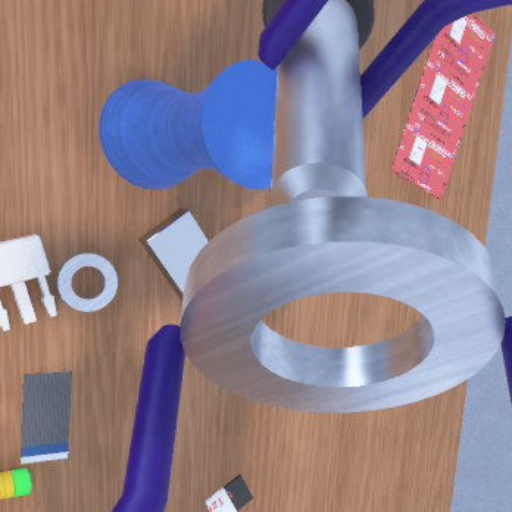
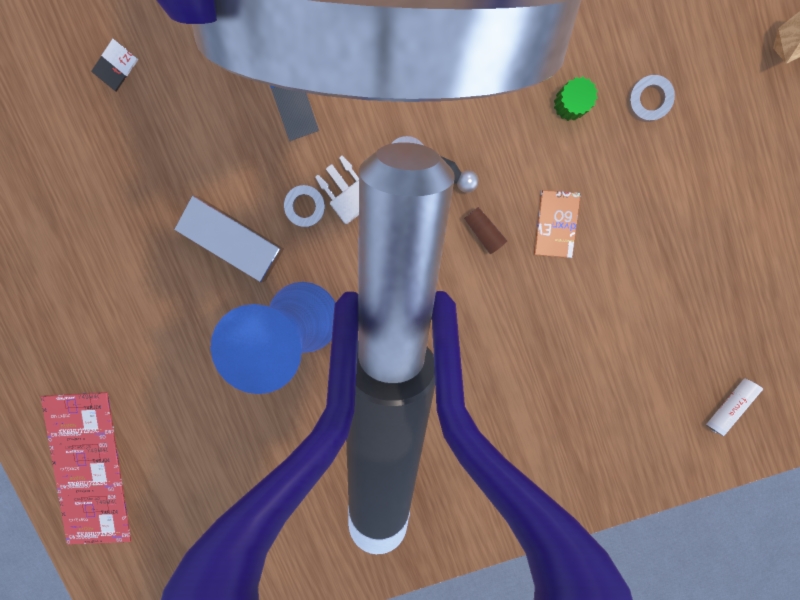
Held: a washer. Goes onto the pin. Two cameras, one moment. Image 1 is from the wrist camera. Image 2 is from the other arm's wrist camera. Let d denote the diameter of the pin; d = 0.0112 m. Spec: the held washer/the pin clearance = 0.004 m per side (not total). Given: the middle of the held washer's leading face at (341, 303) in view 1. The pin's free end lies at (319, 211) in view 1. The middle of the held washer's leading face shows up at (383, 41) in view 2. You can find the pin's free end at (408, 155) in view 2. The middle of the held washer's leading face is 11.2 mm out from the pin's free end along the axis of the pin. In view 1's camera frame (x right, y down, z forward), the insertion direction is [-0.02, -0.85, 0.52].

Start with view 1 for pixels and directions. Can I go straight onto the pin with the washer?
Yes. It's lined up and straight, so guide it straight on.
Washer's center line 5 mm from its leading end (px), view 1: (342, 342)
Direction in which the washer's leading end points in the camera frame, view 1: [-0.02, -0.85, 0.52]
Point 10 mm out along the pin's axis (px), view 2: (416, 57)
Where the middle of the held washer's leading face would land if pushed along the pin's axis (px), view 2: (379, 153)
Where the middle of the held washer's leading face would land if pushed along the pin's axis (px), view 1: (339, 225)
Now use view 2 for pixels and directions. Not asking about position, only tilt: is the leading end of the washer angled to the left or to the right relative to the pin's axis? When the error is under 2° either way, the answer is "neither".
neither
